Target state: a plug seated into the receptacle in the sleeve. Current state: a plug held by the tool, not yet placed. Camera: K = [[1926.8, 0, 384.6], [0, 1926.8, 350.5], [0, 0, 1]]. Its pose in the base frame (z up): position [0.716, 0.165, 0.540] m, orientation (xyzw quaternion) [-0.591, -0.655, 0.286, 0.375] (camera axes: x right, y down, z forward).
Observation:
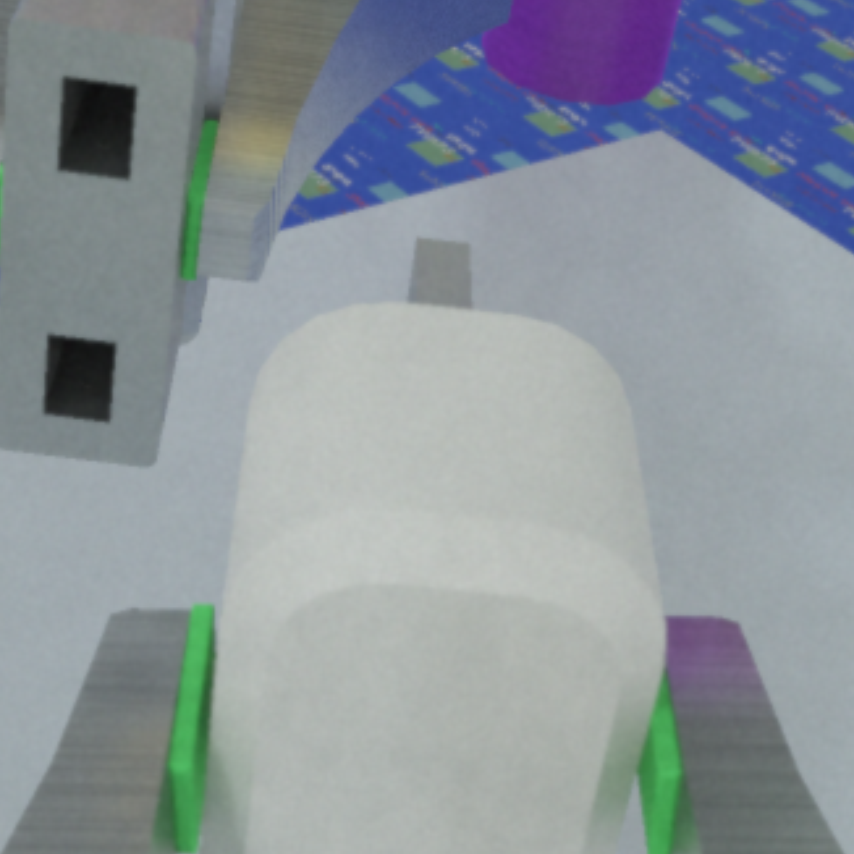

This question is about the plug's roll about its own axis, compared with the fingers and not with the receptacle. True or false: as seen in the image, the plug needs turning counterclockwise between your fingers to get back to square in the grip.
True

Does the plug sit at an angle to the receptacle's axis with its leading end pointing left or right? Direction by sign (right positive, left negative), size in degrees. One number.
0

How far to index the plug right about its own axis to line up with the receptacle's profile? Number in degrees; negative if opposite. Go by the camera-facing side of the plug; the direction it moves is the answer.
2

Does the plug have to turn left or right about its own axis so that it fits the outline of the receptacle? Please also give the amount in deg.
2° right

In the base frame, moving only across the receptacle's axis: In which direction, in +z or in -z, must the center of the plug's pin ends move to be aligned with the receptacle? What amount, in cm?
0.78 cm +z

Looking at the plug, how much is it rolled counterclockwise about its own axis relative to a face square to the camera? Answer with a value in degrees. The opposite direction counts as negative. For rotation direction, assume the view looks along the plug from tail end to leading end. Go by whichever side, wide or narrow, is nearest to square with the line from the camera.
-7

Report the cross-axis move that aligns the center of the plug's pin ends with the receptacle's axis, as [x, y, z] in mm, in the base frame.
[-0.2, -26.7, 7.8]

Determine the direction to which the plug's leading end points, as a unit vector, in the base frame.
[-1.00, 0.00, -0.03]

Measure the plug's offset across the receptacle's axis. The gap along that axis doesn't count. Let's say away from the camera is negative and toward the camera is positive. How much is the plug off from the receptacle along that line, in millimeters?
-7.9 mm

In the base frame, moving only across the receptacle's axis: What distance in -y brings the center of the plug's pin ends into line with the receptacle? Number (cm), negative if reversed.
2.67
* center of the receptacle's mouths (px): (87, 259)
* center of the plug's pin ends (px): (419, 392)
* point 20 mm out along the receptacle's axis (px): (44, 407)
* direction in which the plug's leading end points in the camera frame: [0.02, -0.54, 0.84]
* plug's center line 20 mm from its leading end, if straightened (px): (419, 552)
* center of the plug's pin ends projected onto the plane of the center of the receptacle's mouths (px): (419, 391)
